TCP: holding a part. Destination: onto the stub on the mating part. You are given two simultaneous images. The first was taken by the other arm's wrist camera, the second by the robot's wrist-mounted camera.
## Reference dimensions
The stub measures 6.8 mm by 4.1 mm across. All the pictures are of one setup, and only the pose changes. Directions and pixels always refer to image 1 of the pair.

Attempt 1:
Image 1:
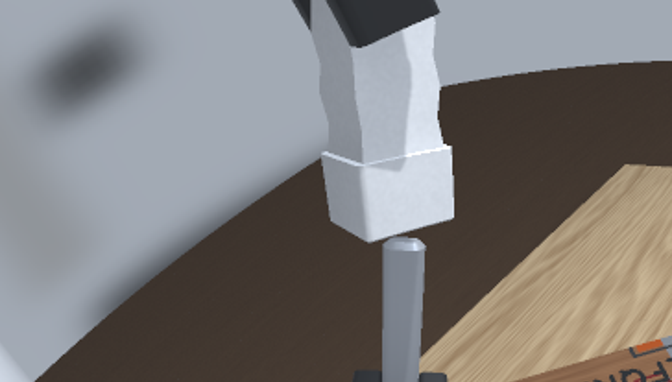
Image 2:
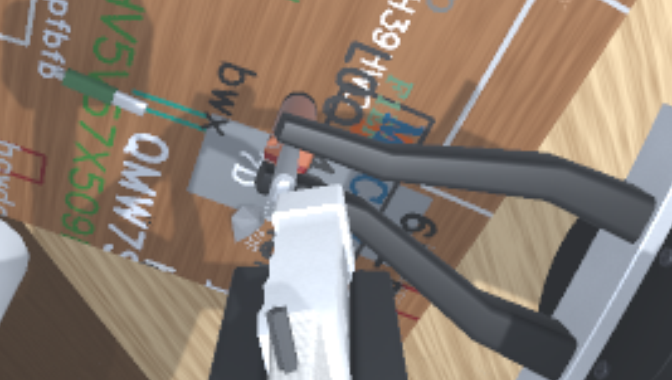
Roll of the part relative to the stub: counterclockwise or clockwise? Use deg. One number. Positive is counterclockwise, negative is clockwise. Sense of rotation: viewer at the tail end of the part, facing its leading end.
33
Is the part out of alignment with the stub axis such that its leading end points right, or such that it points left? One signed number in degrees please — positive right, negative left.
5
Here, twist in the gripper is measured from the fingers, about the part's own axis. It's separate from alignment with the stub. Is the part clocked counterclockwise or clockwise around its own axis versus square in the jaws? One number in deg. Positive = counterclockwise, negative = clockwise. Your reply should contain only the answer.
12
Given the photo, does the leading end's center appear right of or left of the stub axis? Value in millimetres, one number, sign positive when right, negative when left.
-1.9

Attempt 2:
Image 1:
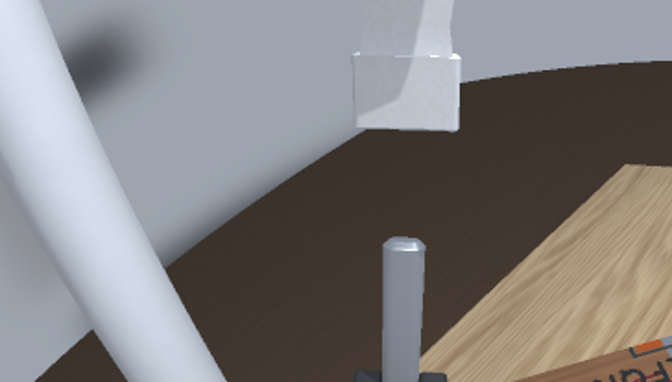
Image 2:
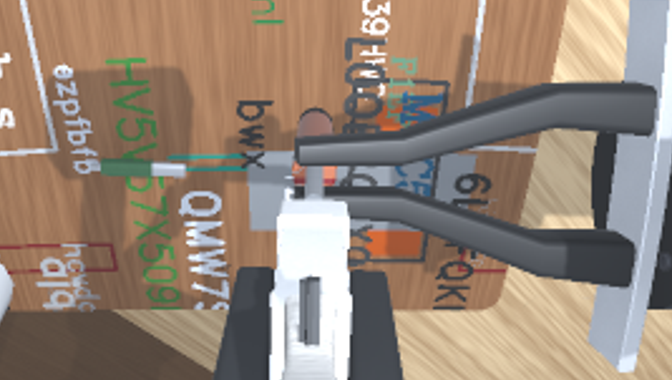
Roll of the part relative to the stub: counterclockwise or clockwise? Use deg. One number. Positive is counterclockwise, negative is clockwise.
0
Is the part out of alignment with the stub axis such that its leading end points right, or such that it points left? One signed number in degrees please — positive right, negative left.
0
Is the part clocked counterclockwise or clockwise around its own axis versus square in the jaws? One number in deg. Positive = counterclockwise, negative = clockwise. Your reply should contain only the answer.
0
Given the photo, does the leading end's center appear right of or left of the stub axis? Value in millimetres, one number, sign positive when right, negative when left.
0.0

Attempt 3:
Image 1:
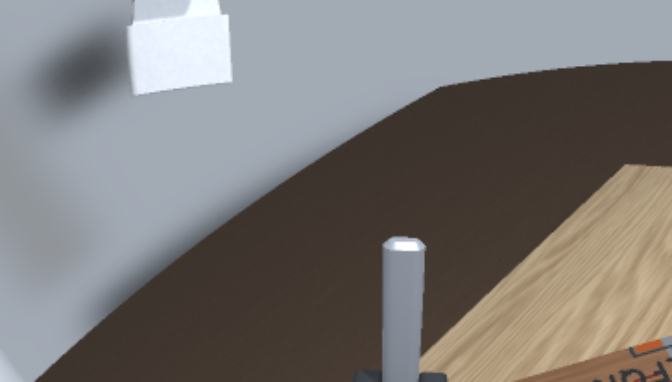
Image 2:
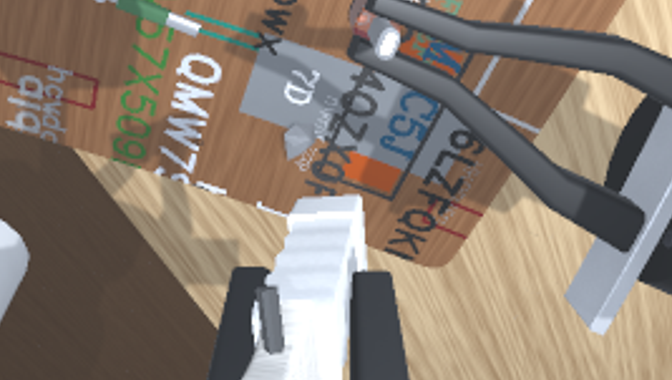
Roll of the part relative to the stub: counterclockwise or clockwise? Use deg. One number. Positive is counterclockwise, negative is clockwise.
27
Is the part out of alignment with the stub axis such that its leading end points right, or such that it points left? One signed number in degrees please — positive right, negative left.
-1
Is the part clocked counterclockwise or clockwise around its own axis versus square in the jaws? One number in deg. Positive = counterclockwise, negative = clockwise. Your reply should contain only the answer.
7
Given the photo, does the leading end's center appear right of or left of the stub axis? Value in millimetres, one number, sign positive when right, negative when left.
-32.9

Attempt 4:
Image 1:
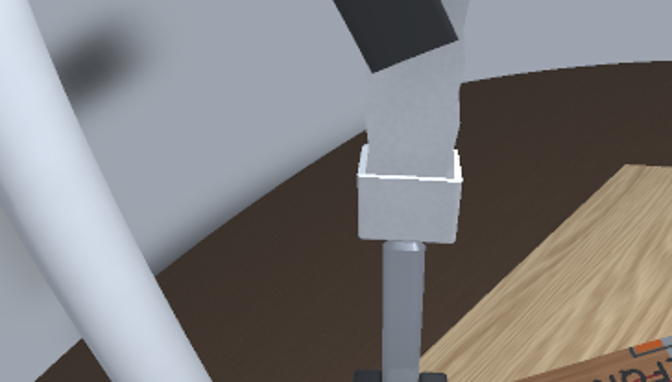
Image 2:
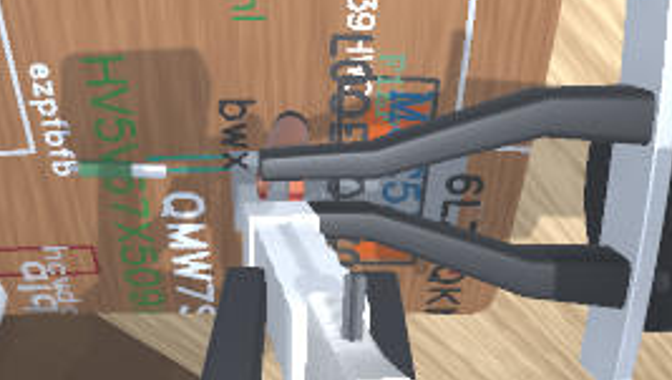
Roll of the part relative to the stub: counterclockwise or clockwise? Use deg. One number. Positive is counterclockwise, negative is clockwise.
0
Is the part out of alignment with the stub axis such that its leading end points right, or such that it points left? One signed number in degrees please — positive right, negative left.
-1
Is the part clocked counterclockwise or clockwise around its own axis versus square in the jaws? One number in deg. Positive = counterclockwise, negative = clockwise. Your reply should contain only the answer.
0
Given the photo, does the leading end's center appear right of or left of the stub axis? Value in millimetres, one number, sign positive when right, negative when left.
0.4

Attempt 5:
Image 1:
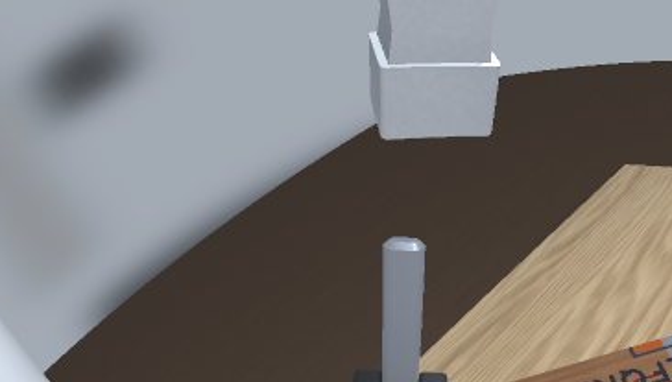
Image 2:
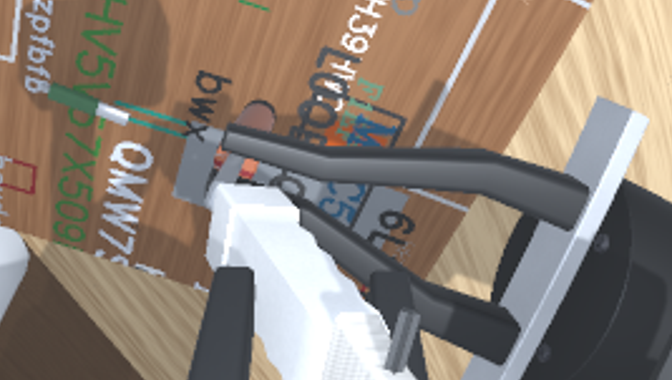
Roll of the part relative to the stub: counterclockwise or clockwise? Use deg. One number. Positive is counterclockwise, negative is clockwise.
10
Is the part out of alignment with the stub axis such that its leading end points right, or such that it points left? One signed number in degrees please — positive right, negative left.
-1
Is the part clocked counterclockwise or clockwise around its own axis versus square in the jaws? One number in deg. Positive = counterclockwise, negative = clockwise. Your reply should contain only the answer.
-11
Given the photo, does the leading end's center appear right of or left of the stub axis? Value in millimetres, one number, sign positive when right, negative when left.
3.2
